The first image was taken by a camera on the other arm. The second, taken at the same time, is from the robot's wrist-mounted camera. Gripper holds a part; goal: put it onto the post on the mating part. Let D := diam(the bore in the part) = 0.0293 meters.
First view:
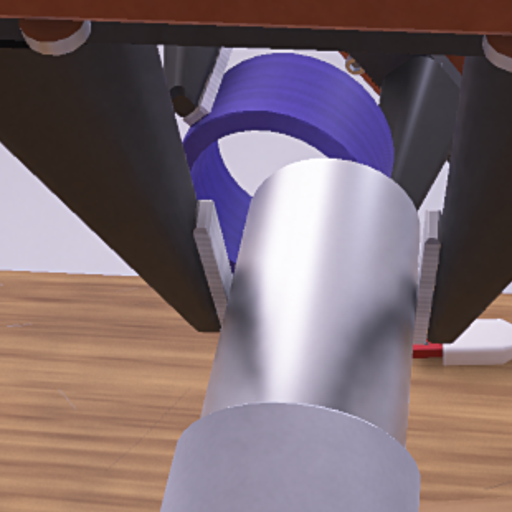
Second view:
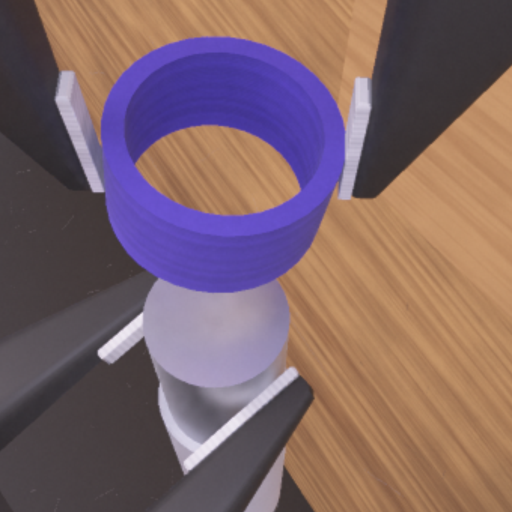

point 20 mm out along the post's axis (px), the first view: (346, 141)

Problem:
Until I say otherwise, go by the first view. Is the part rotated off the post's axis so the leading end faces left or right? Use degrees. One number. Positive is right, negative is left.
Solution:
-6

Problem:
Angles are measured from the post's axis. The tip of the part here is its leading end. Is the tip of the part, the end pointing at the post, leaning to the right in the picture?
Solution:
No
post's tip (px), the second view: (216, 316)
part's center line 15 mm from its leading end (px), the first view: (291, 159)
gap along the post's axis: 14.2 mm
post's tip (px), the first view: (333, 228)
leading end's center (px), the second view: (215, 196)

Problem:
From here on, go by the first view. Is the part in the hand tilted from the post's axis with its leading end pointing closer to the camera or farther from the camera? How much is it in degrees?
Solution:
closer, 5 degrees
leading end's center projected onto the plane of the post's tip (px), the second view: (218, 237)
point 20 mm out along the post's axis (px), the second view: (209, 264)
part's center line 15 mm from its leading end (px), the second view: (223, 143)
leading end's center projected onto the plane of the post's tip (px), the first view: (259, 271)
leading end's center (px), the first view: (272, 209)

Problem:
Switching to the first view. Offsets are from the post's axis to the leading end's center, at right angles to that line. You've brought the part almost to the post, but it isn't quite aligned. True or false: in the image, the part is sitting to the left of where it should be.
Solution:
True

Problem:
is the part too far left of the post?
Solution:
yes

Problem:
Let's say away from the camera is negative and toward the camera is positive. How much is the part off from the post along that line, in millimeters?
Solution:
-12.0 mm

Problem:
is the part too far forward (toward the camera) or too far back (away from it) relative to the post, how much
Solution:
too far back, 12.0 mm

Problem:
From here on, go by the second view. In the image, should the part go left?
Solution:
Yes

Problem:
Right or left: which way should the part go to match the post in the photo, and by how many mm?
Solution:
Left, 2.0 mm
